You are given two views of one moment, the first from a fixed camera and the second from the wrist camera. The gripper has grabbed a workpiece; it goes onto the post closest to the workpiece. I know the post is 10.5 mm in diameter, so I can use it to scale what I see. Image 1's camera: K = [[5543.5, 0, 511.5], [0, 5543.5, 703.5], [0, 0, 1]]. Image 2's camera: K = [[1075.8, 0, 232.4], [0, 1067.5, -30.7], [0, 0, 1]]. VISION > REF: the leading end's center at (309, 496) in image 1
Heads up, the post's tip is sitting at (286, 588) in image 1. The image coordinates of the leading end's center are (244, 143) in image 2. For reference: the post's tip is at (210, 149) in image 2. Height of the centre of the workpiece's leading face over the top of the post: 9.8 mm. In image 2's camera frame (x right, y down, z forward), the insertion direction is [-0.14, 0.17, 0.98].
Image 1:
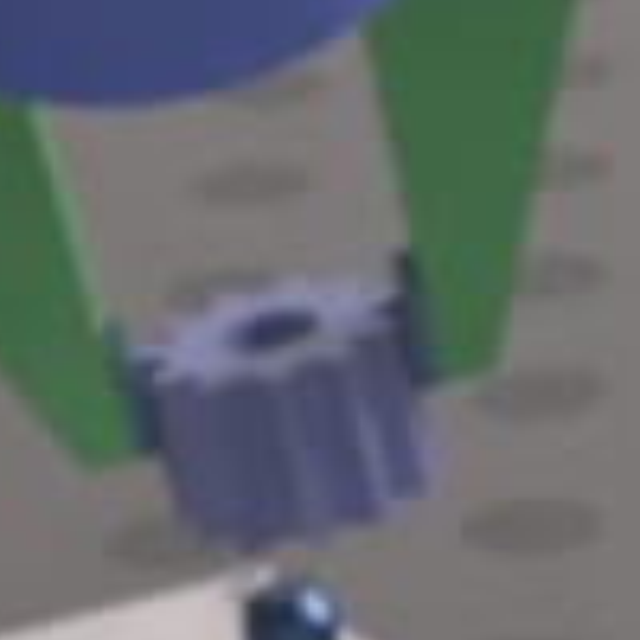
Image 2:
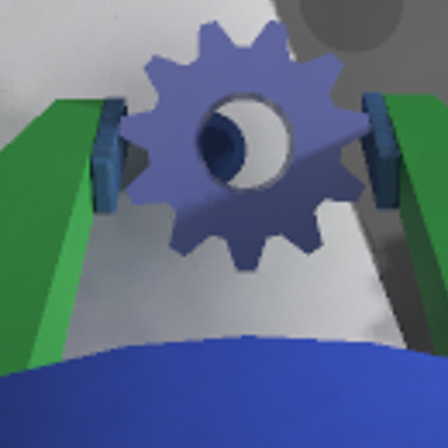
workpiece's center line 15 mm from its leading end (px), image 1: (276, 366)
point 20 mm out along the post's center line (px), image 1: (270, 412)
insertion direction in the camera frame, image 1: [0.06, 0.91, 0.42]
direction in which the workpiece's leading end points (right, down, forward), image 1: [0.21, 0.88, 0.42]
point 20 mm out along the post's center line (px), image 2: (230, 149)
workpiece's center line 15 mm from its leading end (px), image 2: (244, 142)
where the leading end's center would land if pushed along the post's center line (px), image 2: (233, 144)
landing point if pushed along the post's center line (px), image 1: (316, 582)
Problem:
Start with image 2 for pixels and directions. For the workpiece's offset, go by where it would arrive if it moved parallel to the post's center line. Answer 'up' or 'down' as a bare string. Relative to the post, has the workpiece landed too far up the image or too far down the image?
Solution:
up
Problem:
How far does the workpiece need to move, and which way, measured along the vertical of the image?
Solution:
1 mm toward the bottom
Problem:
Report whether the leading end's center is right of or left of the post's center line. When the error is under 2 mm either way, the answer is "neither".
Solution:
right
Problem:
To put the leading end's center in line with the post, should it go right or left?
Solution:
left
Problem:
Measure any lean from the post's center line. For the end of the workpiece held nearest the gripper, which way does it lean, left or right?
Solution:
left
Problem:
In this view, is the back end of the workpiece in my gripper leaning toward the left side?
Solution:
Yes
